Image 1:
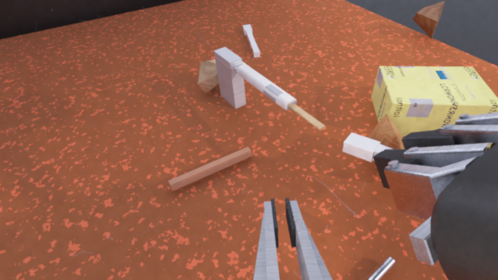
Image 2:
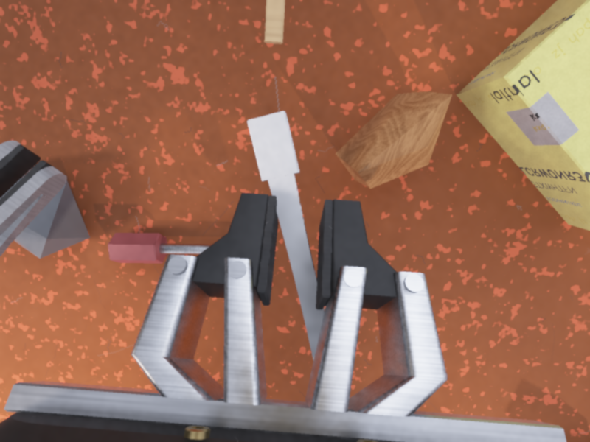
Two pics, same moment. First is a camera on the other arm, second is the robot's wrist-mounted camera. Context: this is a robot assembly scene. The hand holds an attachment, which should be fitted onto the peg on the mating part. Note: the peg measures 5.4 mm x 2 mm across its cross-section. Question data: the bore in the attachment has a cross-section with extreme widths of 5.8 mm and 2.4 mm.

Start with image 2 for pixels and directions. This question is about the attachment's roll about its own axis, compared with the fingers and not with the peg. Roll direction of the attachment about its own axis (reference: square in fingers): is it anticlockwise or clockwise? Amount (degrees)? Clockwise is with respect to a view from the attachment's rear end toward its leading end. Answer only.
Anticlockwise, 1°

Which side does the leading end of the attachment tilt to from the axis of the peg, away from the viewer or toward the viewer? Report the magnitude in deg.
Away, 7°

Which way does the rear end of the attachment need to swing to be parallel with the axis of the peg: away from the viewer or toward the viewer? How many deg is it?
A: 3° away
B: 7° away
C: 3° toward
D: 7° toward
B

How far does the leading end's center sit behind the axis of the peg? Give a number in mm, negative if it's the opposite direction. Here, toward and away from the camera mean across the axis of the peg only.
-3

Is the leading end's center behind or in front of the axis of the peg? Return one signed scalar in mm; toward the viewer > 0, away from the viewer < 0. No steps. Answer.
3

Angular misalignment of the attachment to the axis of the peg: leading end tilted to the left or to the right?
Left

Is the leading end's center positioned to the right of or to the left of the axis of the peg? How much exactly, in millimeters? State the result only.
Left, 1 mm

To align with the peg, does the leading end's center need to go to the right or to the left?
Right

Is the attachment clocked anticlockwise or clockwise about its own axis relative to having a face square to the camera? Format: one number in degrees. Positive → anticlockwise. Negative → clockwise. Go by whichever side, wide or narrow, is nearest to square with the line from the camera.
4
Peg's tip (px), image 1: [322, 128]
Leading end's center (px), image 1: [347, 141]
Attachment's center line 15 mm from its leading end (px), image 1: [371, 150]
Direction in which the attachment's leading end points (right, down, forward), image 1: [-0.77, -0.33, 0.55]
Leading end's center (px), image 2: [267, 117]
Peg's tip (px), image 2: [273, 42]
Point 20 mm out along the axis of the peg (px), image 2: [270, 113]
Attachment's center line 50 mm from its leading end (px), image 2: [305, 276]
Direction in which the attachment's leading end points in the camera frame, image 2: [-0.23, -0.97, -0.12]
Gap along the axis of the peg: 21 mm
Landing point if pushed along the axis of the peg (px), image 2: [271, 38]
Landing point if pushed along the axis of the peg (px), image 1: [322, 124]
